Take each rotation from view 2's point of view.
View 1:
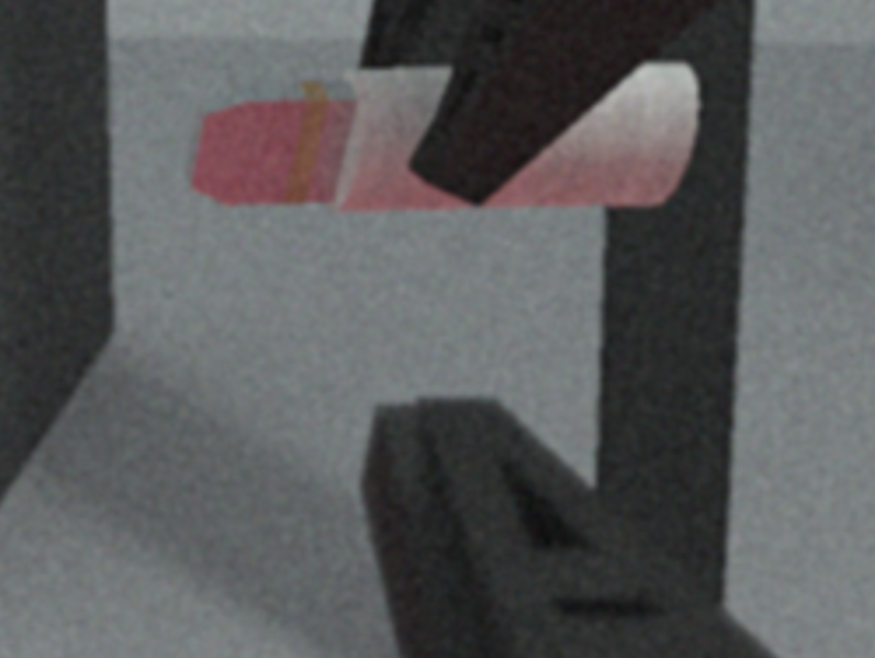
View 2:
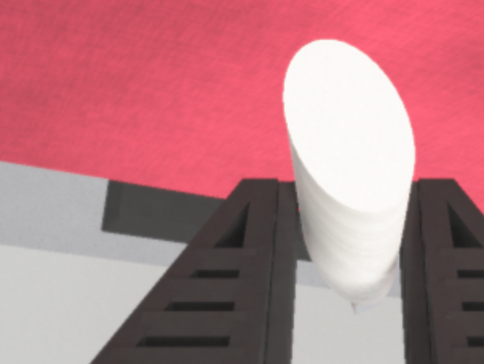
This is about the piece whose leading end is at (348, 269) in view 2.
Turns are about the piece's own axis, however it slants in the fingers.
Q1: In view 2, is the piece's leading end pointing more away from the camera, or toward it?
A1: Away

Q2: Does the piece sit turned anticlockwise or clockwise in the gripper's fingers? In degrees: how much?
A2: Anticlockwise, 22 degrees

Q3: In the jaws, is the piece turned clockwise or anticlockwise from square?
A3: Anticlockwise
